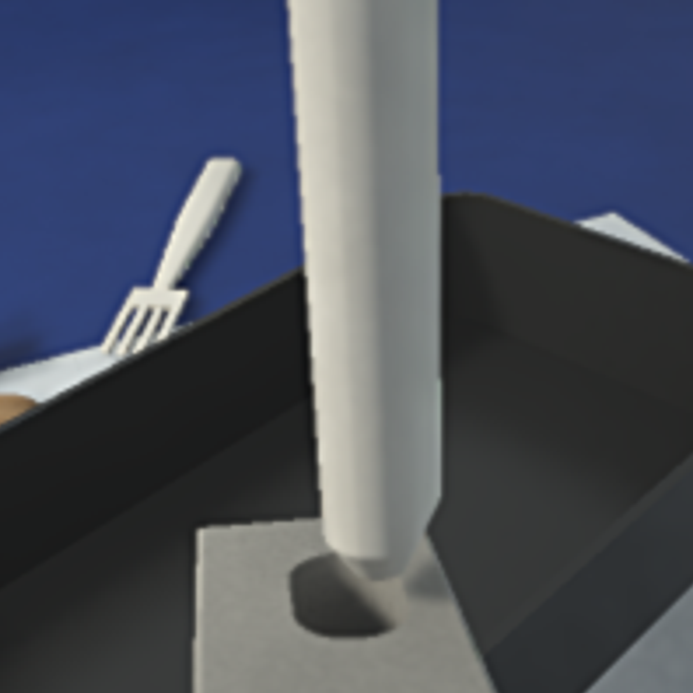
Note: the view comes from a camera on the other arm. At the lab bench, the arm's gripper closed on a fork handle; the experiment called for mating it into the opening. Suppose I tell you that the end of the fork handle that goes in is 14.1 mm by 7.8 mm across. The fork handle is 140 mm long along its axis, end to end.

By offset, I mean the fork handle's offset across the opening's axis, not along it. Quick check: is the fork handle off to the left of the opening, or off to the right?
It's off to the right.
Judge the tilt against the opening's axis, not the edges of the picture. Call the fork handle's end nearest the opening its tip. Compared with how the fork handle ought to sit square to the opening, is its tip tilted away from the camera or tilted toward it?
Away from the camera
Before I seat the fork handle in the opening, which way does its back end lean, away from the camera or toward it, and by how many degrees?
Toward the camera, by 8 degrees.
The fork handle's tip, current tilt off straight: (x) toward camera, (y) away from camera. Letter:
y
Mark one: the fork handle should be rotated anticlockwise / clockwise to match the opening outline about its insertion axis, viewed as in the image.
anticlockwise
